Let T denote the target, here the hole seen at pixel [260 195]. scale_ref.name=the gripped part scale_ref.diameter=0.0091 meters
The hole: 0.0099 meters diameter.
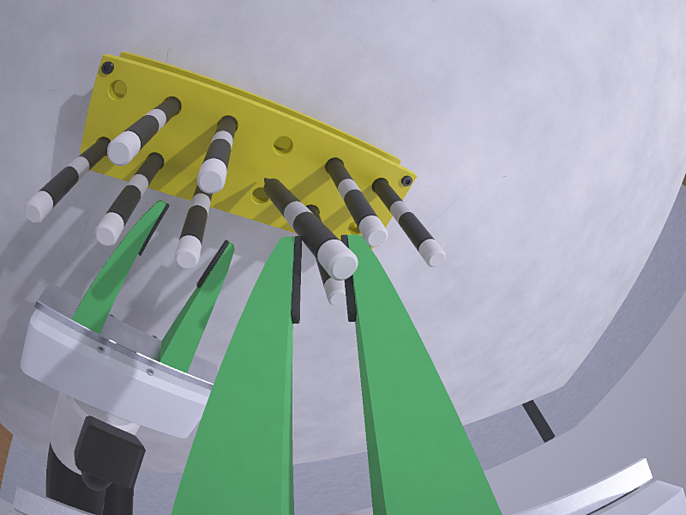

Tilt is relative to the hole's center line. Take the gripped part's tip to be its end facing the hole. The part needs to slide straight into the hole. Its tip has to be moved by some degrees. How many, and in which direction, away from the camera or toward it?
7 degrees, toward the camera.
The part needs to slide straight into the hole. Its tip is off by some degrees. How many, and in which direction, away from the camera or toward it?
7 degrees, away from the camera.
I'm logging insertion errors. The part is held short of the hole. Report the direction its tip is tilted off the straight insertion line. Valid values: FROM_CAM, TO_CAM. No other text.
FROM_CAM
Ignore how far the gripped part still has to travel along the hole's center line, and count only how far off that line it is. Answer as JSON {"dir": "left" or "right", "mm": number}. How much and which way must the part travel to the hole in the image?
{"dir": "left", "mm": 2.9}
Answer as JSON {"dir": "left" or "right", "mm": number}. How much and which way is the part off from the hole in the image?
{"dir": "right", "mm": 2.9}
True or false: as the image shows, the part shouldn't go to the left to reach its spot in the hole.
False
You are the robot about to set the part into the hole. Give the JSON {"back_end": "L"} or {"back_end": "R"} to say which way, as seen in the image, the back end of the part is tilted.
{"back_end": "R"}
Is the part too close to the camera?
Yes.
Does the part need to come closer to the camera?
No.
